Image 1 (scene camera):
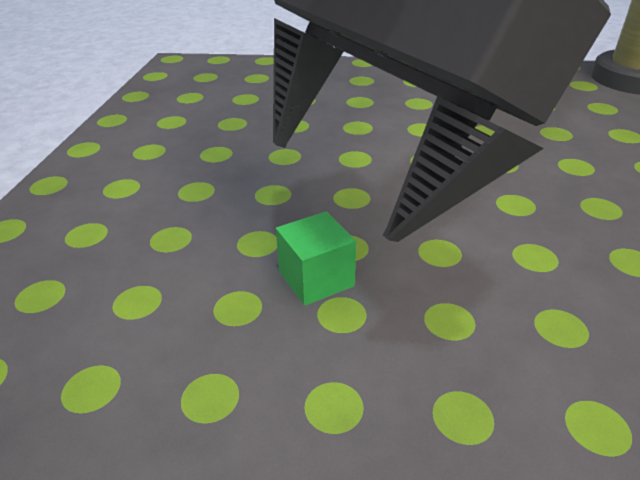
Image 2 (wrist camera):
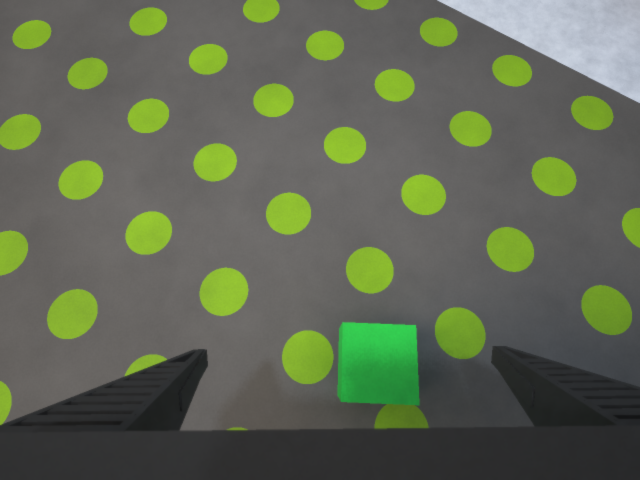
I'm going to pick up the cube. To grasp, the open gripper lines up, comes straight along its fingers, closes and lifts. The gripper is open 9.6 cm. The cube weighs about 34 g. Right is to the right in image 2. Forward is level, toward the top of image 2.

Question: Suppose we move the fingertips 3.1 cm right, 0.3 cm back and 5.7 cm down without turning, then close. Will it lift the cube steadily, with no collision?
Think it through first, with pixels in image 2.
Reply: Open fingertips: (304, 365) and (503, 363)
Their height above the table: 1.8 cm
Way in: clear.
The fingers overlap it by 1.9 cm from their tips.
Width at the pads: 3.3 cm
Once gripped, the pads press on it head-on.
Weight: about 34 g
Center of mass: (374, 362)
The pads can hold that.
Answer: Yes
